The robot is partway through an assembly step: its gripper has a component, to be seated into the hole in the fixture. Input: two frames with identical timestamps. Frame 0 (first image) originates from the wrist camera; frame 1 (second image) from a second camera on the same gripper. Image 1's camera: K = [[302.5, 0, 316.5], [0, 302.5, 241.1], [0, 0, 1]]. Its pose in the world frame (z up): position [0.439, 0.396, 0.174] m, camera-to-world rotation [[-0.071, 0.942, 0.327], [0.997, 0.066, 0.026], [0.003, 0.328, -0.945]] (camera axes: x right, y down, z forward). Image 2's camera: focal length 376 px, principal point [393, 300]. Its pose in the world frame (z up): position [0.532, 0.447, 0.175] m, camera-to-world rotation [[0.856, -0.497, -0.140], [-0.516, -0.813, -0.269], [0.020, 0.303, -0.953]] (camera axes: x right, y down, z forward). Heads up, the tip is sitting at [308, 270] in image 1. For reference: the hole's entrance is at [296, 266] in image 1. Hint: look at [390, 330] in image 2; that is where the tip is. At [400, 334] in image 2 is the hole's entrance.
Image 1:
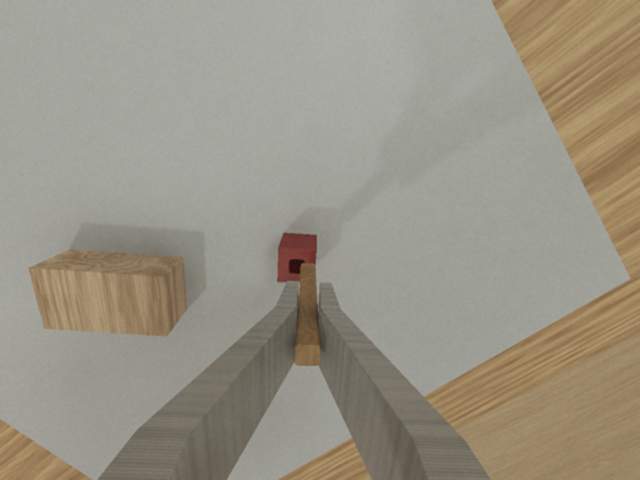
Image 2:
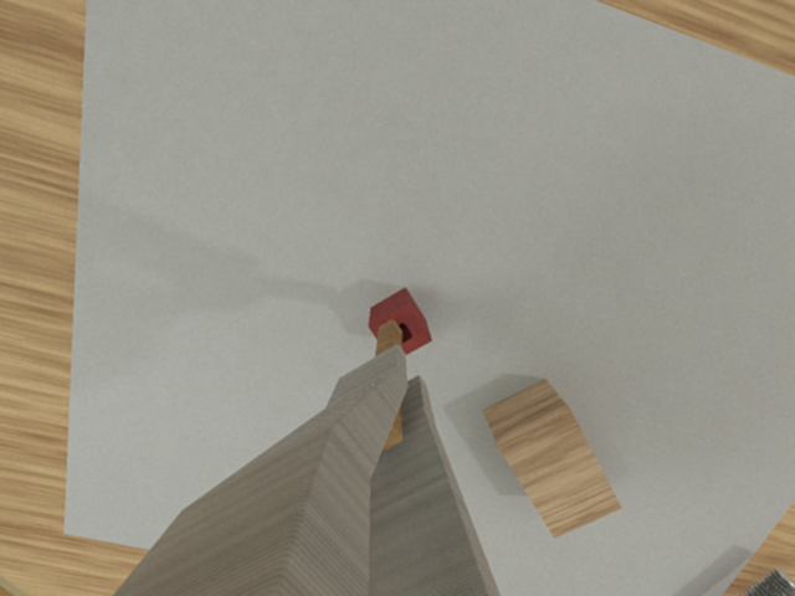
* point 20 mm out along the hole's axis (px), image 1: [294, 283]
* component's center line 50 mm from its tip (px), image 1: [307, 325]
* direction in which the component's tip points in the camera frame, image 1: [-0.02, -0.30, 0.96]
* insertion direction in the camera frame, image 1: [0.00, -0.33, 0.94]
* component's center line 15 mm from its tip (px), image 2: [389, 345]
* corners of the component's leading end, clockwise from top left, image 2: [377, 327], [393, 318], [403, 333], [387, 341]
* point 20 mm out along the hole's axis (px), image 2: [402, 354]
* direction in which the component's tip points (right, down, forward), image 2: [0.02, -0.31, 0.95]
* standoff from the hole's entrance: 7 mm
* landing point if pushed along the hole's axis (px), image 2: [390, 324]
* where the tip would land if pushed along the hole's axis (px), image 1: [308, 264]

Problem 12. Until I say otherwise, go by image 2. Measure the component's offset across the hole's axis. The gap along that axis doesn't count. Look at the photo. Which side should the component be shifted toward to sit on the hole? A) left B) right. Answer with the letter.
B

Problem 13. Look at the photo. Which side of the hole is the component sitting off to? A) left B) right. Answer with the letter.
A

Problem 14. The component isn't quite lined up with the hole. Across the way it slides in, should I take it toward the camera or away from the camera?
away

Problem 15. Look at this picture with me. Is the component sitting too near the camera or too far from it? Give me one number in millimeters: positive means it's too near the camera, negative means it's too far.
+5 mm

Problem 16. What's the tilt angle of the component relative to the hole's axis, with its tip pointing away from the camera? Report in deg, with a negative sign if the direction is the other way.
0

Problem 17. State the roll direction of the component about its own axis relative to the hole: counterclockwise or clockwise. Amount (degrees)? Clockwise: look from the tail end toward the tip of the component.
counterclockwise, 1°

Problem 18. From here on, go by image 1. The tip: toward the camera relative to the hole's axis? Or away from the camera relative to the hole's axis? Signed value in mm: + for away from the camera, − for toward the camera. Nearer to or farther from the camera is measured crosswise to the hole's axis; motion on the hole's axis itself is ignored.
-2
